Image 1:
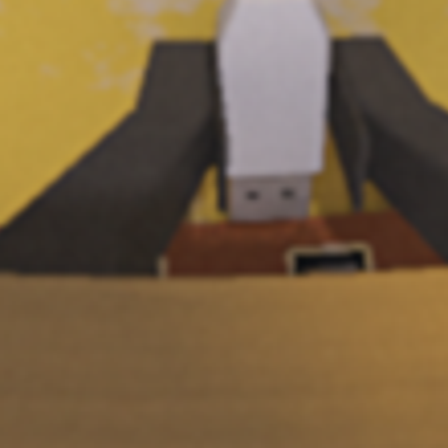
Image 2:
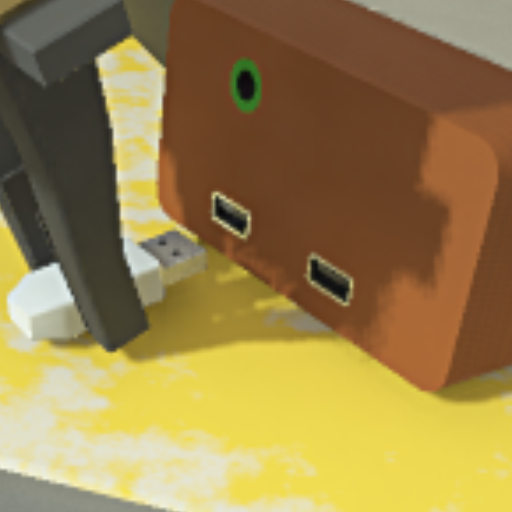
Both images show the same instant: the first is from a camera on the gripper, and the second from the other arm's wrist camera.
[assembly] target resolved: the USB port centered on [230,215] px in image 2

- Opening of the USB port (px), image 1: (329, 263)
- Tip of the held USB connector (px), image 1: (268, 209)
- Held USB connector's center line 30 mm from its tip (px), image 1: (271, 61)
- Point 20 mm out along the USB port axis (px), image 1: (338, 199)
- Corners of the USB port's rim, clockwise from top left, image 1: (291, 253), (364, 248), (368, 273), (294, 278)
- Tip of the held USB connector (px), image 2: (191, 248)
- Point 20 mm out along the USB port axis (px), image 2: (157, 230)
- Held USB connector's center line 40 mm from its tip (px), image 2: (29, 313)
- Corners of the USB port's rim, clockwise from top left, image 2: (215, 194), (248, 215), (245, 236), (212, 215)
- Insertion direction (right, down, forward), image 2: [0.81, -0.30, 0.50]
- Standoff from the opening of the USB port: 18.5 mm
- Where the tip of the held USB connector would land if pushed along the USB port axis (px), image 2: (259, 233)
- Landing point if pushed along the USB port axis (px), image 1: (266, 268)

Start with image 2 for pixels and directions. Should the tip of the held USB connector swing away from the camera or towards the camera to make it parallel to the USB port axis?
Away

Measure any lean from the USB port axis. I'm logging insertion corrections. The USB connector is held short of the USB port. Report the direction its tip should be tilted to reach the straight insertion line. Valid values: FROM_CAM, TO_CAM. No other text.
FROM_CAM

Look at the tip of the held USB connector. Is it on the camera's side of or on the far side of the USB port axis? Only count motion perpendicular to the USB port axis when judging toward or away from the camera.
Camera's side

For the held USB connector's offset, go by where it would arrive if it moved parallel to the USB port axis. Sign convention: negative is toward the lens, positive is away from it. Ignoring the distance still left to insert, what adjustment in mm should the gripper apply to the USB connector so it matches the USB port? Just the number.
9.4

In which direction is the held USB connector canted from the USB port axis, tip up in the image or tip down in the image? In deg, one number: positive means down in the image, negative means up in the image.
-8

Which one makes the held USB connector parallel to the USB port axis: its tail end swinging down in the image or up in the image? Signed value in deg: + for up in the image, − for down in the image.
8

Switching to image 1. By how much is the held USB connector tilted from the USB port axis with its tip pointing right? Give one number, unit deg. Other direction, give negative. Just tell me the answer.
1

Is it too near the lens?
Yes

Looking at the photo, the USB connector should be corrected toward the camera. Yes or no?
No

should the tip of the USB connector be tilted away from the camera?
yes

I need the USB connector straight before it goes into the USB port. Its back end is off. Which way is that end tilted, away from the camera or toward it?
Away from the camera.
